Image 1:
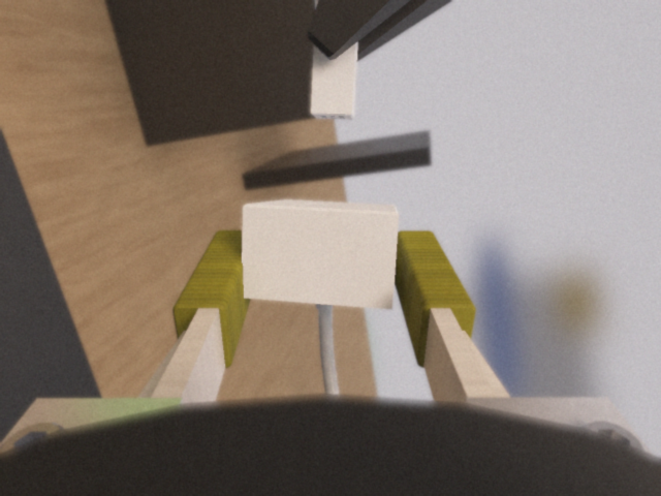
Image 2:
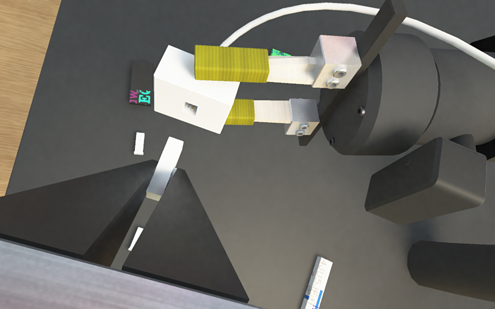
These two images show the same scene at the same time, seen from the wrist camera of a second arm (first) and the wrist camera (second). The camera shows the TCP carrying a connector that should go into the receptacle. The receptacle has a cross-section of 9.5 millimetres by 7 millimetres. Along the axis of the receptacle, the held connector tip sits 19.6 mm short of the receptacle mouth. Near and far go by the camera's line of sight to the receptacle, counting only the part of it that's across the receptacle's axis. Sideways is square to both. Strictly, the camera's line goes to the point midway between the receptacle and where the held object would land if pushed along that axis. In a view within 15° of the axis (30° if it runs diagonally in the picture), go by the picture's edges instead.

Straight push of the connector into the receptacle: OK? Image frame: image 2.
Yes. It's lined up and straight, so push it straight in.
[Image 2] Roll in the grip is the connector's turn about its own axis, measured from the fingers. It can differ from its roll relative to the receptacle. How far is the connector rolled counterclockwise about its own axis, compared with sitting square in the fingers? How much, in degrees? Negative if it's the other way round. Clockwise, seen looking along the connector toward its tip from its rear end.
0
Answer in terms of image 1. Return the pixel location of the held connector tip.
[332, 117]
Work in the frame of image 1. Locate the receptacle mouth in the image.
[329, 204]
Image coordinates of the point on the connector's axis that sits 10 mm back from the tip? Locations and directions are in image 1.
[335, 70]
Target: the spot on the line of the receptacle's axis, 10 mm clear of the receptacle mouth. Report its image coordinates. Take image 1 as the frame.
[331, 160]
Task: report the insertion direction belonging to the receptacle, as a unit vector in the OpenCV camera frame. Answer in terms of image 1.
[-0.05, 0.99, 0.14]
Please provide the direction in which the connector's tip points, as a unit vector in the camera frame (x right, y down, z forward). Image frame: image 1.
[-0.05, 0.99, 0.14]
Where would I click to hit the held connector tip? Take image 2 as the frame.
[175, 142]
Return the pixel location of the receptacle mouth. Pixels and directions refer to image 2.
[189, 108]
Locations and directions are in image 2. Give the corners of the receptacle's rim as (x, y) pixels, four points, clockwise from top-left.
[183, 101], [197, 106], [195, 116], [182, 111]
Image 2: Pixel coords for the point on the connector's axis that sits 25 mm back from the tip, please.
[155, 193]
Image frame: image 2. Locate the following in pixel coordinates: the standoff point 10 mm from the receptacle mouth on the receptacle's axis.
[182, 125]
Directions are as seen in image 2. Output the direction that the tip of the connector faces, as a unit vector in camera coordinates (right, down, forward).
[0.23, -0.87, 0.44]
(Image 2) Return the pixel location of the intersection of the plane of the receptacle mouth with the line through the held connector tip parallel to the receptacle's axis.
[189, 108]
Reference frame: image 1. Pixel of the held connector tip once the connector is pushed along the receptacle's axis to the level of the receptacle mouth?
[329, 204]
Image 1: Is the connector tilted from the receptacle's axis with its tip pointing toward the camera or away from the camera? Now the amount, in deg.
0 degrees
